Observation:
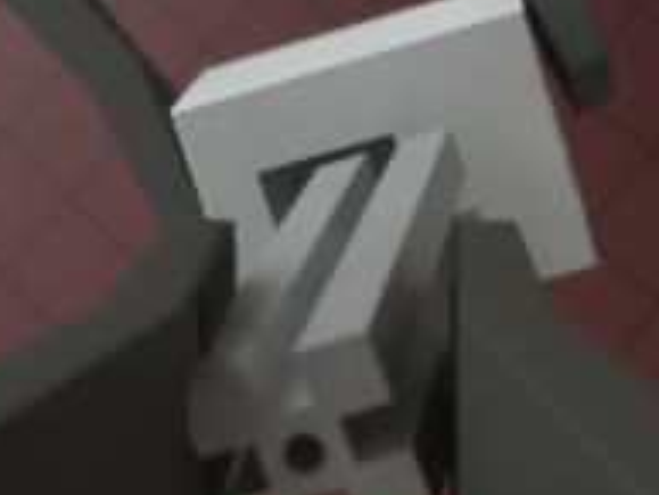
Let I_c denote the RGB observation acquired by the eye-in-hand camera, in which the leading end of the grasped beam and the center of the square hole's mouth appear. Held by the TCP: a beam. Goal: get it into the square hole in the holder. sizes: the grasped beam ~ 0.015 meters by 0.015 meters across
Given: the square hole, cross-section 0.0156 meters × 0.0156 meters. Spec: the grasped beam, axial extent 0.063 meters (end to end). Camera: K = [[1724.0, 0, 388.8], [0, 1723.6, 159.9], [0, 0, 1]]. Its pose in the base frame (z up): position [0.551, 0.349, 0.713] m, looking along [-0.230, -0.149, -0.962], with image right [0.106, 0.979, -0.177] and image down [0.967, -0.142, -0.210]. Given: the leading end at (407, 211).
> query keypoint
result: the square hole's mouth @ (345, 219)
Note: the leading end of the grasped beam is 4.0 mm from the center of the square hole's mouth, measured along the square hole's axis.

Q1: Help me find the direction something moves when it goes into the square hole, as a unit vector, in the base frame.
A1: [-0.43, -0.07, -0.90]
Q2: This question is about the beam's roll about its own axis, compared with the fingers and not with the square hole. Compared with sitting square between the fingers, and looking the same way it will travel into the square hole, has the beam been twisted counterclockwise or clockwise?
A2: counterclockwise
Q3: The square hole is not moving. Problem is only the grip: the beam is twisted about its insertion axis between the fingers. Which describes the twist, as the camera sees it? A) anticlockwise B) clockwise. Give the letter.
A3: A
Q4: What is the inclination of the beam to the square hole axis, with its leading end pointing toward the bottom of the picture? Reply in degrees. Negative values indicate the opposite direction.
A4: -2
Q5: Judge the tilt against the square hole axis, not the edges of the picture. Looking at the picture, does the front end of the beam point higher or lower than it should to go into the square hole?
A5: higher
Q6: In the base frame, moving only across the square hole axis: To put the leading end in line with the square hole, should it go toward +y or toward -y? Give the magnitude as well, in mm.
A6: 7.1 mm -y
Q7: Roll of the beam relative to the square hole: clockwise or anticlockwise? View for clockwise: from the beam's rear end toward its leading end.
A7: anticlockwise
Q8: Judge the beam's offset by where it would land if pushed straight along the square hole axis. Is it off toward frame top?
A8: Yes
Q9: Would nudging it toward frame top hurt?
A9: Yes
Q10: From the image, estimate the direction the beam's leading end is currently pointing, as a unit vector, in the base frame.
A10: [-0.45, 0.02, -0.89]
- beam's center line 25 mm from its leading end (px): (375, 285)
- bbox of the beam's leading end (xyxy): [318, 125, 496, 294]
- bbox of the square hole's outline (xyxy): [256, 133, 434, 304]
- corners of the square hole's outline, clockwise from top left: (256, 172), (393, 133), (434, 266), (299, 304)
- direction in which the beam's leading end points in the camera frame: [0.13, -0.25, 0.96]
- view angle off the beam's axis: 17°
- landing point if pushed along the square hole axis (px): (408, 202)
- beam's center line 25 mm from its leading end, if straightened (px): (397, 278)
